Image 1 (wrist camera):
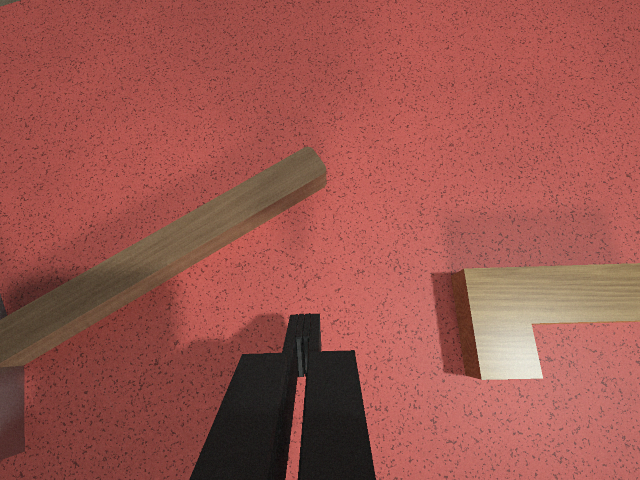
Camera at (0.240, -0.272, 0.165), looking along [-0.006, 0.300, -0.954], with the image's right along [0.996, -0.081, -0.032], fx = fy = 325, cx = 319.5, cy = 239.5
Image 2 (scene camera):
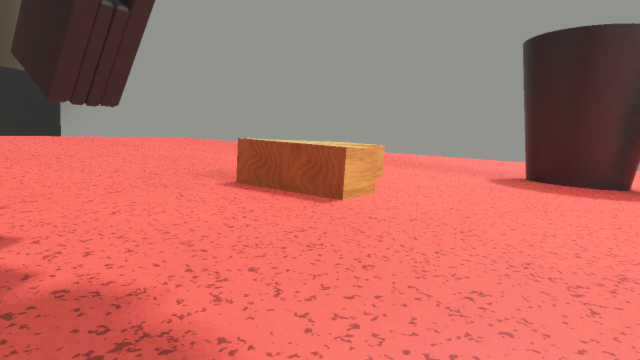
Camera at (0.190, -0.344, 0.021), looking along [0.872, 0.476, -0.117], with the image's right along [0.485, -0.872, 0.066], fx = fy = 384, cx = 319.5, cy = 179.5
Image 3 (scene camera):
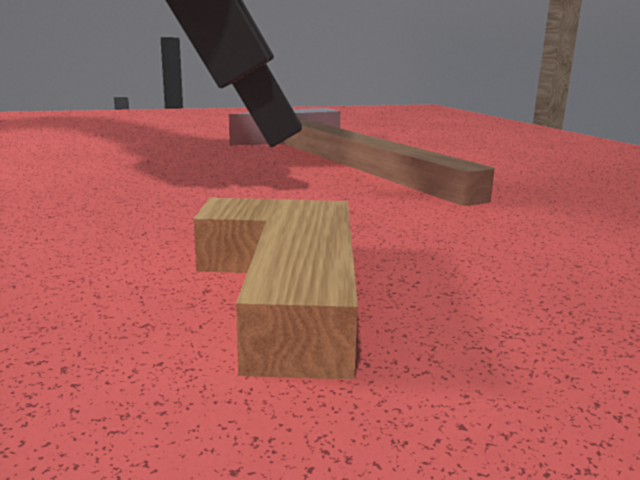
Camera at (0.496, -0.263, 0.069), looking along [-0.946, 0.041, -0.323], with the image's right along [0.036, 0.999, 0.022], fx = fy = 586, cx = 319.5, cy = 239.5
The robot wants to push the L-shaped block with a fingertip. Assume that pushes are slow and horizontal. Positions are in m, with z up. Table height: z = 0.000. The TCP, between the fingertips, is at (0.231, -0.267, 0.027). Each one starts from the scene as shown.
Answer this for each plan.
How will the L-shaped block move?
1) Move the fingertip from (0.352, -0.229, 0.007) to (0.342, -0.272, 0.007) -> It slides, and turns clockwise by about 20° (seen from above).
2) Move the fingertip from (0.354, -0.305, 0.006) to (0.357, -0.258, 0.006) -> It slides, and turns counterclockwise by about 25° (seen from above).
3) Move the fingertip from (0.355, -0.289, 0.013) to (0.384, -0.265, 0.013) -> It slides, and turns counterclockwise by about 15° (seen from above).
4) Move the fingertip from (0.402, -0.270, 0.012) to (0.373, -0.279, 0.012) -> It slides, and turns clockwise by about 5° (seen from above).
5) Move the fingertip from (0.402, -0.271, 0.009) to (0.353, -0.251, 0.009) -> It slides, and turns counterclockwise by about 10° (seen from above).
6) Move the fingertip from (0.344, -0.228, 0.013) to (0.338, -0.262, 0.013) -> It slides along with almost no turn.
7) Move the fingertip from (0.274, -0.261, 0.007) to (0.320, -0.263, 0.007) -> It slides along with almost no turn.
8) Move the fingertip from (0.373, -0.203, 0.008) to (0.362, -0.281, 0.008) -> It slides, and turns clockwise by about 50° (seen from above).
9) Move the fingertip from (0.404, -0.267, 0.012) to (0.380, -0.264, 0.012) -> It slides along with almost no turn.
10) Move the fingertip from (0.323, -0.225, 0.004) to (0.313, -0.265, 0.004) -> It slides, and turns counterclockwise by about 40° (seen from above).
